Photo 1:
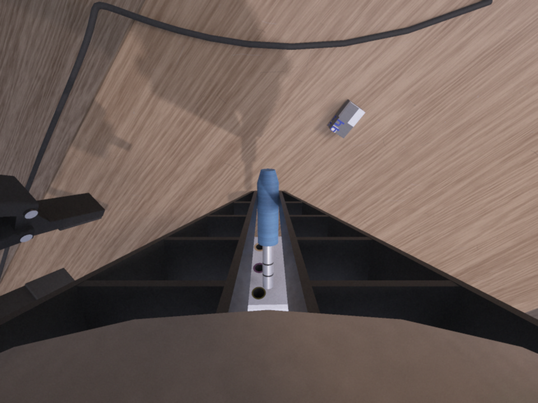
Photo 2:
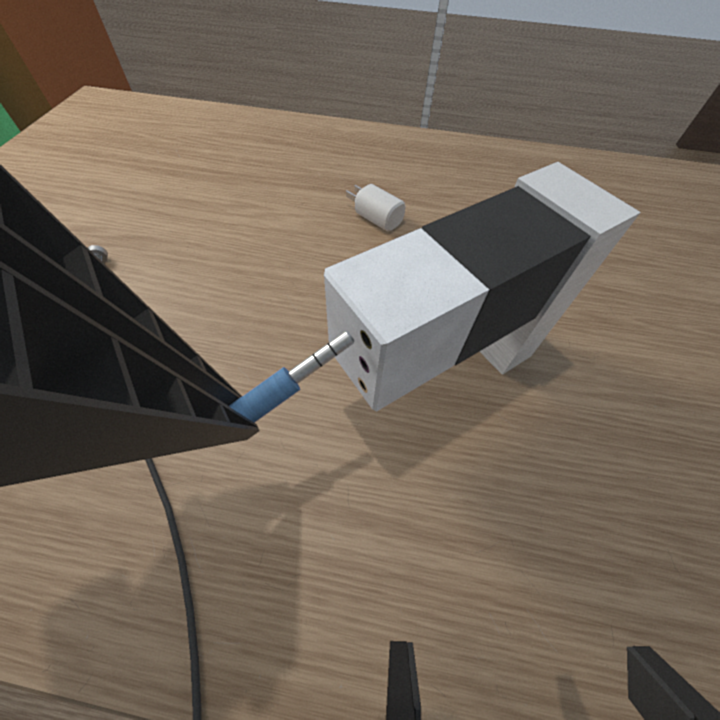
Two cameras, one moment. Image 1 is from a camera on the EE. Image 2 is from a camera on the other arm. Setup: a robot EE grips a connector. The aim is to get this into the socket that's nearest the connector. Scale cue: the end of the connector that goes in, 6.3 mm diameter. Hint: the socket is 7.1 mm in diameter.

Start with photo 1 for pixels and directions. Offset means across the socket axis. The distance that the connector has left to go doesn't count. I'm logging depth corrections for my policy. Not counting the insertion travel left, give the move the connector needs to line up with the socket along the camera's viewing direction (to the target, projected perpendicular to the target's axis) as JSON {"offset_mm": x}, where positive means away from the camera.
{"offset_mm": -1.3}
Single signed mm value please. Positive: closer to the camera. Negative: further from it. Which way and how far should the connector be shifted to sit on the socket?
1.3
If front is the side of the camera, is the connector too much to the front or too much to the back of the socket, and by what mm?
Too much to the back, 1.3 mm.
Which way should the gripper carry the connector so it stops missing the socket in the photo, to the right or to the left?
It should carry it to the left.
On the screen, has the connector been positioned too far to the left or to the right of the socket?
It has been positioned too far to the right.
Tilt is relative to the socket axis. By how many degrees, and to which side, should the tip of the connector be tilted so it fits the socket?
2° to the right
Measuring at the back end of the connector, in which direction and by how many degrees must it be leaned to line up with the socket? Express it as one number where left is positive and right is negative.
+2°
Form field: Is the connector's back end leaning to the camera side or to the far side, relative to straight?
The back end leans 19° to the far side.
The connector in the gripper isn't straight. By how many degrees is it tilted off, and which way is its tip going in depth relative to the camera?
19°, tip toward the camera
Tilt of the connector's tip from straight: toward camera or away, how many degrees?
Toward, 19°
